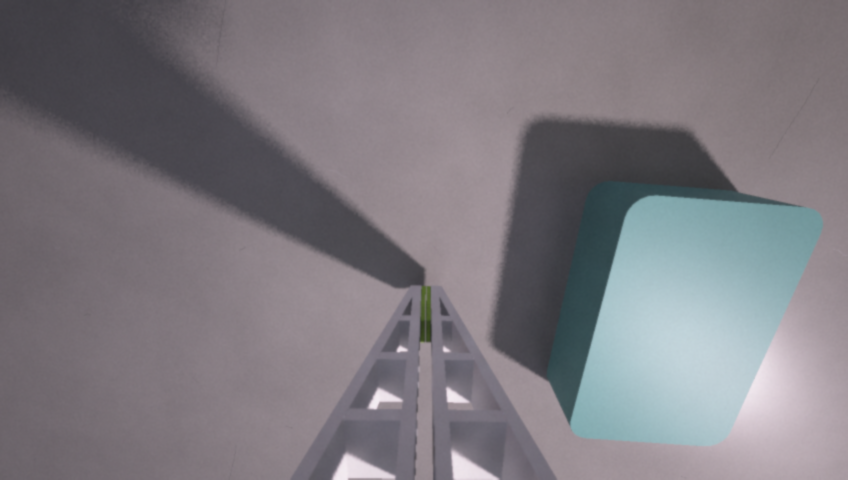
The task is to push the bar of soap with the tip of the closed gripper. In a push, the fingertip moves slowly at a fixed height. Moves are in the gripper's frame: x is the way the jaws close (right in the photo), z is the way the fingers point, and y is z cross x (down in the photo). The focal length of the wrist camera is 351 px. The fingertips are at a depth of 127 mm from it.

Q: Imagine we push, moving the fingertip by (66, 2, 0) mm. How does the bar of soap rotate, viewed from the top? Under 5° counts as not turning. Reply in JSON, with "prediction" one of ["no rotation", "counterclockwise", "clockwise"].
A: {"prediction": "no rotation"}
